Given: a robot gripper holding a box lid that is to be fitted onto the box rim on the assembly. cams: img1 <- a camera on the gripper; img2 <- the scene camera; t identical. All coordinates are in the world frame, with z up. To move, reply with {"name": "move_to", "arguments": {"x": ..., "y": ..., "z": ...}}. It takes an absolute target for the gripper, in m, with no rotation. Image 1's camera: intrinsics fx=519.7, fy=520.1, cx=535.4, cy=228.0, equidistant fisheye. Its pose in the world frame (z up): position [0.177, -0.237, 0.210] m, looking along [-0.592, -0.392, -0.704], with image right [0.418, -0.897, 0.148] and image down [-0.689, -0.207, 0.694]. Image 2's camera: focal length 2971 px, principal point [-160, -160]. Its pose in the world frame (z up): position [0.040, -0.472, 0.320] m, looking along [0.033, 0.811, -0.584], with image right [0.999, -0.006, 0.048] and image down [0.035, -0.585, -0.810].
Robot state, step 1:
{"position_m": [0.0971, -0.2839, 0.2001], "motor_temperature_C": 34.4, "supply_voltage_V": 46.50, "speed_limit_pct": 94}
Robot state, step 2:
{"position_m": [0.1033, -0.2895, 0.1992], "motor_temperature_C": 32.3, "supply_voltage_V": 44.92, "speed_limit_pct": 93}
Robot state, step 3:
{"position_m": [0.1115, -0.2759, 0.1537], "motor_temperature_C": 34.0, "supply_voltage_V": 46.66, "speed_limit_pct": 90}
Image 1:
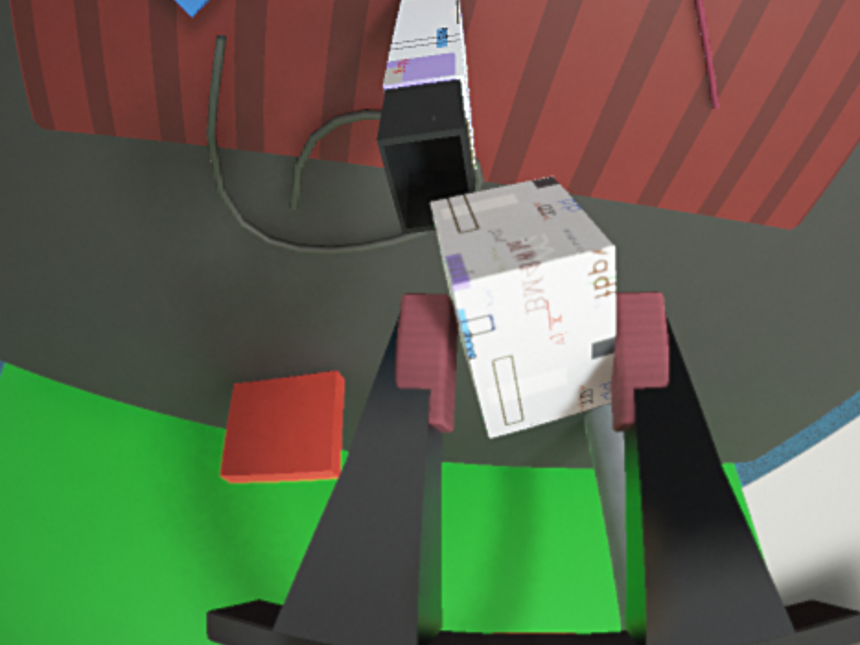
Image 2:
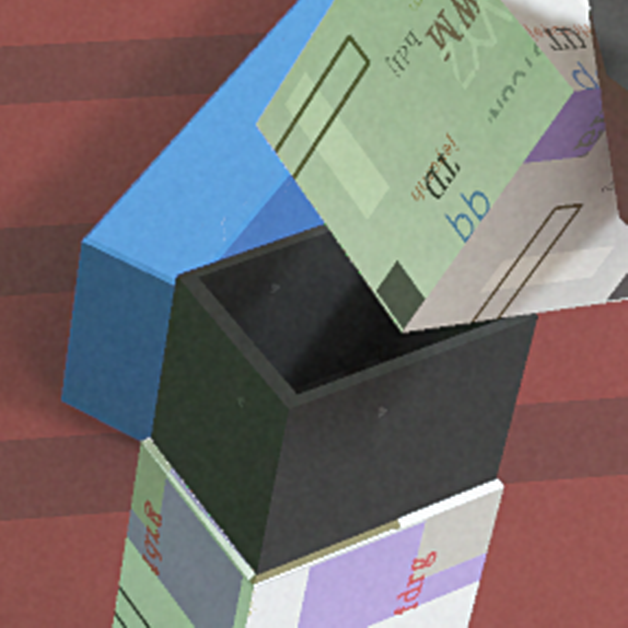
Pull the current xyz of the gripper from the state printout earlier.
[0.1115, -0.2759, 0.1537]
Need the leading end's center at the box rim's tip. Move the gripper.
{"name": "move_to", "arguments": {"x": 0.1075, "y": -0.2616, "z": 0.1289}}
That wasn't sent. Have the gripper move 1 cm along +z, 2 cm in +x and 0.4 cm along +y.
{"name": "move_to", "arguments": {"x": 0.1315, "y": -0.2719, "z": 0.1637}}
